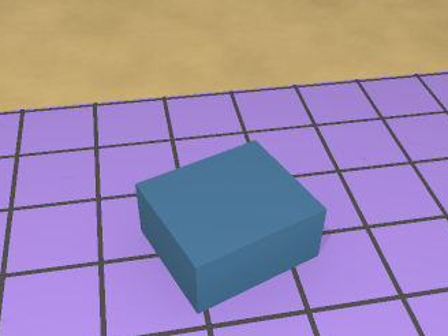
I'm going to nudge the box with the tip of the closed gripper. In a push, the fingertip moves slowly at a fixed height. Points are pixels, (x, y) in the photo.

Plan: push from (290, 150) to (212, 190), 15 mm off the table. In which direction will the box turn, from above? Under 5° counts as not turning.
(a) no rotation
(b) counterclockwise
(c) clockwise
b
